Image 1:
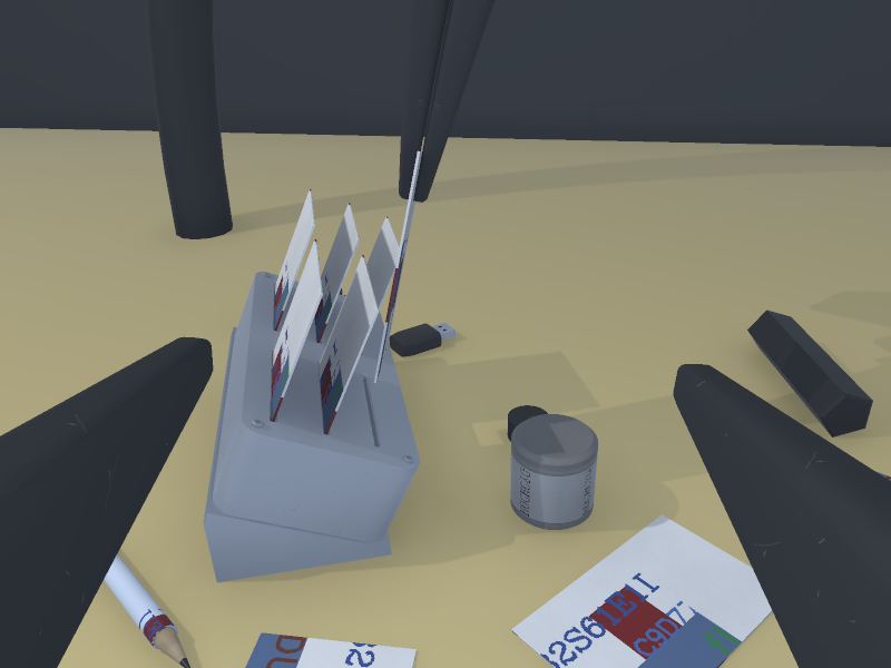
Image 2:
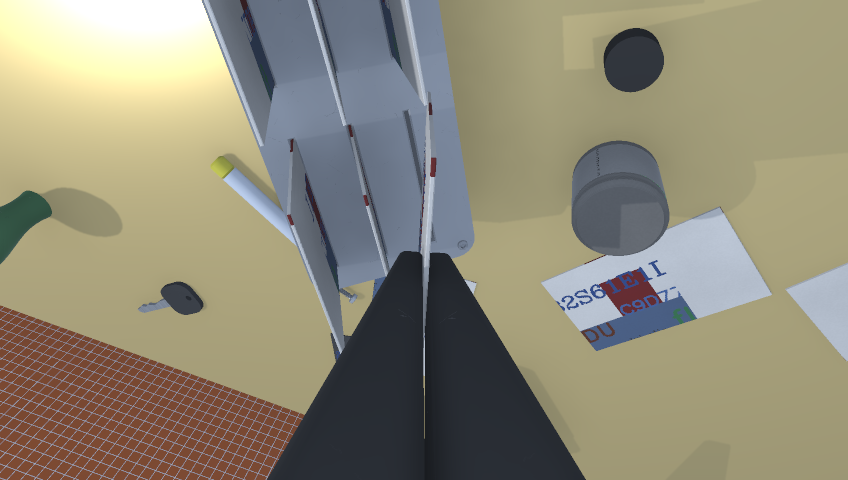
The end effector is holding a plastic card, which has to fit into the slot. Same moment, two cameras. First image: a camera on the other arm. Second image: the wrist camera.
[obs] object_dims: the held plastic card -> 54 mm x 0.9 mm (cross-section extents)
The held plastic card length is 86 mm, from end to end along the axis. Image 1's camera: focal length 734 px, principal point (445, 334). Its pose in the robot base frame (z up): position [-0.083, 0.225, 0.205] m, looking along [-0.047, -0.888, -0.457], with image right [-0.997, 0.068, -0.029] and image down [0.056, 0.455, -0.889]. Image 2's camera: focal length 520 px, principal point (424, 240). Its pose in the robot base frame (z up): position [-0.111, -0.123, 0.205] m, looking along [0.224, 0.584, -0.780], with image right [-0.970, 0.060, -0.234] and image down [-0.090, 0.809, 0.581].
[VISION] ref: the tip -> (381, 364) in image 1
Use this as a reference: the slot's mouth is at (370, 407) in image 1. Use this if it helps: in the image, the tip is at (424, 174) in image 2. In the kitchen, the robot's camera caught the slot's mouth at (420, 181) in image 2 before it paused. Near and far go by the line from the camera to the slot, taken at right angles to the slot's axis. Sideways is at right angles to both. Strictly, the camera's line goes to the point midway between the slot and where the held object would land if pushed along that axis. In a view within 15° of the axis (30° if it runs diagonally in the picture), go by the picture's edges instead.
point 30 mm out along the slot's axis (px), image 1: (397, 344)
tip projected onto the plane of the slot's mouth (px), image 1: (368, 394)

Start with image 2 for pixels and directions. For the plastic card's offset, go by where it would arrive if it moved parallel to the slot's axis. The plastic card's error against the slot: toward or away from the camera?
Toward

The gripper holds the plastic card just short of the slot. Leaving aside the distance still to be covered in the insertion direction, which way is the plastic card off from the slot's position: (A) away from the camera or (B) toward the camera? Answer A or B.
B
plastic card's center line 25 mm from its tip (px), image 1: (392, 305)
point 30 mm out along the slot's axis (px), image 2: (438, 221)
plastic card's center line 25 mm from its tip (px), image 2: (424, 198)
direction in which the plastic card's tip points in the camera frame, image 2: [0.00, -0.39, 0.92]
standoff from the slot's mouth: 15.0 mm
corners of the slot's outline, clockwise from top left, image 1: (362, 374), (365, 375), (379, 445), (375, 444)
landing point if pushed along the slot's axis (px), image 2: (416, 157)

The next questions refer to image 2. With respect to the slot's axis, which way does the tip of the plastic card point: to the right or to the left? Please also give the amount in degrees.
6.7° right

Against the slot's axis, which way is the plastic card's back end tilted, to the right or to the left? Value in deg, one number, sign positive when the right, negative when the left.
-6.7
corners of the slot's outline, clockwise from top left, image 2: (404, 114), (408, 113), (434, 239), (431, 240)

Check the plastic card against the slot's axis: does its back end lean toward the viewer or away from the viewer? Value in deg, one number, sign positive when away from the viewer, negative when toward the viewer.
-12.9

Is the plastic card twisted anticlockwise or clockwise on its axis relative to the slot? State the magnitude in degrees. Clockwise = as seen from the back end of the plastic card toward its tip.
14.7° clockwise

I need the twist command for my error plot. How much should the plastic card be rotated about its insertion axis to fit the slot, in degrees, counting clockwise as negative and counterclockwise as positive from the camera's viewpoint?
14.7°
